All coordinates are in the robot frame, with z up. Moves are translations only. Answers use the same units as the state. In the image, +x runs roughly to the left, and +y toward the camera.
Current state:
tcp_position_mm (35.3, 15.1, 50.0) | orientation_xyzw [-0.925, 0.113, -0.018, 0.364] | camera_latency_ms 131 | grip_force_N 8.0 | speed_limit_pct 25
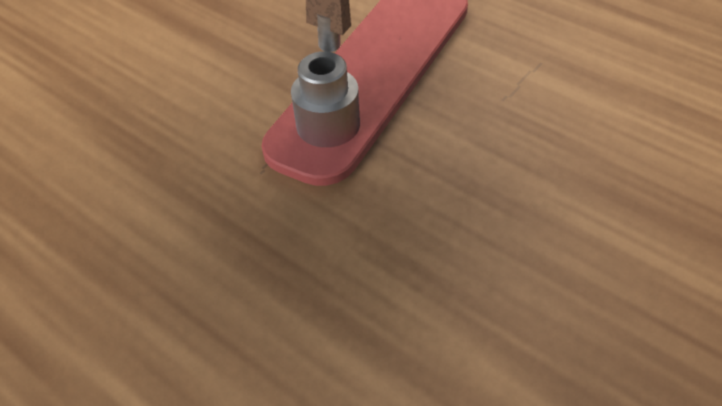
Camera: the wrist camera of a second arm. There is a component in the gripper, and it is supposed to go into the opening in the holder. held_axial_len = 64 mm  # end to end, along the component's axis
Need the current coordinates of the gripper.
(35.3, 15.1, 50.0)
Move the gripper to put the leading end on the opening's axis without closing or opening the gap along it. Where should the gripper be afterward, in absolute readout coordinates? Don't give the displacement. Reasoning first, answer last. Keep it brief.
Now at (35.3, 15.1, 50.0)
Move by (1.3, 4.5, 0.0)
x: 35.3 + 1.3 = 36.6
y: 15.1 + 4.5 = 19.6
z: 50.0 + 0.0 = 50.0
Answer: (36.6, 19.6, 50.0)
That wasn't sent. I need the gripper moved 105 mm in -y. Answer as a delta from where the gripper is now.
(0.0, -105.0, 0.0)
